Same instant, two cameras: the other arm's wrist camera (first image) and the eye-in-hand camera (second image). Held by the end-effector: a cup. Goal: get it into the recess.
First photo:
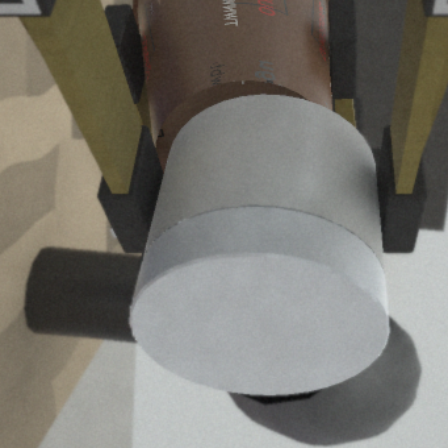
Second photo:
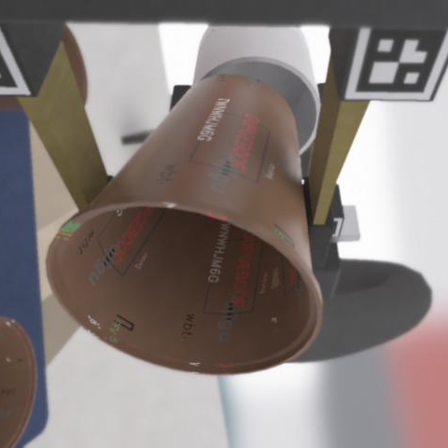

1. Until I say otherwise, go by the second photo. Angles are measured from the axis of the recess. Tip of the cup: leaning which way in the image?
Right
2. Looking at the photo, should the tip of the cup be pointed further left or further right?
It should be pointed further left.
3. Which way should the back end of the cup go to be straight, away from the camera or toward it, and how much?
Away from the camera, 3 degrees.
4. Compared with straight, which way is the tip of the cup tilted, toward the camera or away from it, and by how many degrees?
Away from the camera, 3°
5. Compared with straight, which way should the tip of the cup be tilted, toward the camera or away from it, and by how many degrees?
Toward the camera, 3°
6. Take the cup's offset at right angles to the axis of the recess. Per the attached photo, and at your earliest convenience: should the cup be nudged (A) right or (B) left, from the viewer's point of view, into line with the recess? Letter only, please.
A
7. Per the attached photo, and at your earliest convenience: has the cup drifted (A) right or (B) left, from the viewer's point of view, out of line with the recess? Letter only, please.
B
